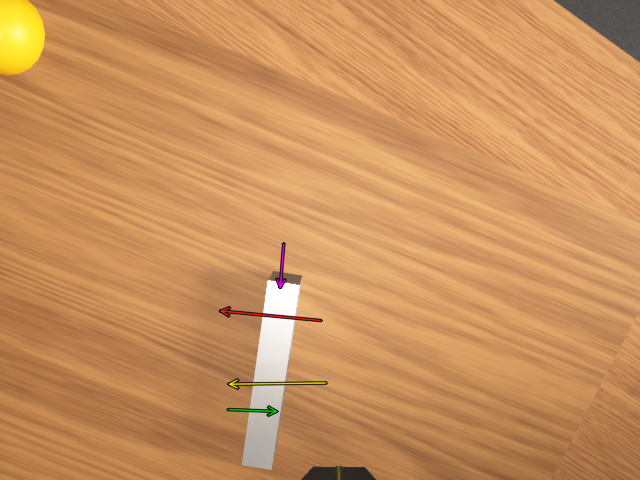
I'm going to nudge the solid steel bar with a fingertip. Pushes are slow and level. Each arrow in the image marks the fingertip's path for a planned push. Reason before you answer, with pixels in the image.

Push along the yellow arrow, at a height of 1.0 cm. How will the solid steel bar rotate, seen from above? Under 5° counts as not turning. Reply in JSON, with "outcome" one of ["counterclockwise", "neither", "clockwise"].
Center of mass: (272, 369)
Path: (325, 382) to (229, 384)
Looking along the push, its line passes 1.3 cm left of the center of mass.
Pushing on the left turns it clockwise.
Answer: {"outcome": "clockwise"}
